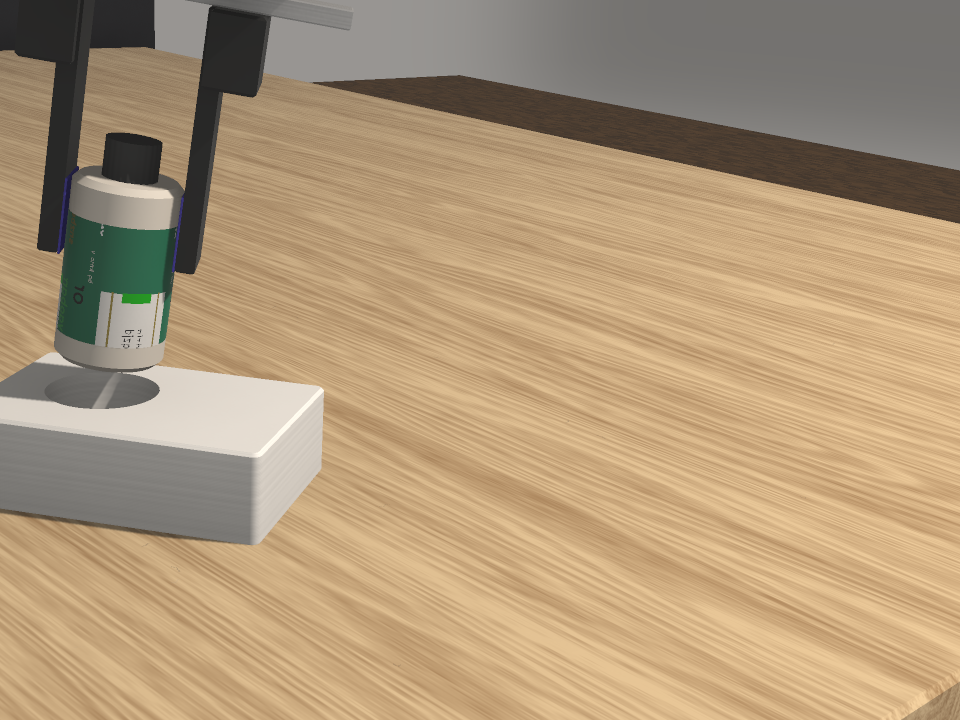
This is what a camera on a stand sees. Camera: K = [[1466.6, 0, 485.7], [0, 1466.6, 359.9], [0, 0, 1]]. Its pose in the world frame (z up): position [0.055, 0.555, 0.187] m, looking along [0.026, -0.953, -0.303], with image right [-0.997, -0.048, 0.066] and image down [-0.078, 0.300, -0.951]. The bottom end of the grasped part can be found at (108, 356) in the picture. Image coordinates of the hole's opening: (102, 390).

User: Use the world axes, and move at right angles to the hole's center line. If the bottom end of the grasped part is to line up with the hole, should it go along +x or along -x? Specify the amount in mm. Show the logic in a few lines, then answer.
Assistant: Move right ≈ -1.9 mm, along [-0.96, -0.29, 0.00]
Move farther from the camera ≈ -1.4 mm, along [0.29, -0.96, 0.00]
x: -1.9 × -0.96 + -1.4 × 0.29 = 1.4 mm
=> +x, 1.4 mm

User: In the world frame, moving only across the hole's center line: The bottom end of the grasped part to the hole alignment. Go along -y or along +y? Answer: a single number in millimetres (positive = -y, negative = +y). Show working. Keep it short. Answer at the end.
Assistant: Move right ≈ -1.9 mm, along [-0.96, -0.29, 0.00]
Move farther from the camera ≈ -1.4 mm, along [0.29, -0.96, 0.00]
y: -1.9 × -0.29 + -1.4 × -0.96 = 1.9 mm
=> -1.9

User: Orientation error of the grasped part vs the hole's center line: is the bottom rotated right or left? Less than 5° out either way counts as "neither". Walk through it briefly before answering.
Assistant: Bottom at (108, 356)
50 mm back along its center line: (126, 203)
If it were straight, that would be at (106, 200)
The difference has a component of 20.2 px right
At about 3.36 px/mm, that's 20.2 / 3.36 = 6.0 mm
Its rear end leans asin(6.0 / 50) = 7° that way, so its bottom points left
=> left

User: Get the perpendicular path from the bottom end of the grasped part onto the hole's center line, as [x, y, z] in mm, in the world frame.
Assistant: [1.4, 1.9, 0.0]

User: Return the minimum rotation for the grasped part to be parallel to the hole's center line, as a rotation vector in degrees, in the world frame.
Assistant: [-1, 7, 0]
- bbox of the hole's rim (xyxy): [44, 372, 159, 408]
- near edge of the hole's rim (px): (102, 408)
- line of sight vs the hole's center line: 71°
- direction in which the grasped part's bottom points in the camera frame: [-0.19, 0.94, 0.29]
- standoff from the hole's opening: 10.8 mm
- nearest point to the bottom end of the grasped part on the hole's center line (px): (102, 357)
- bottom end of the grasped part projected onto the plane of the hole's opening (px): (108, 388)
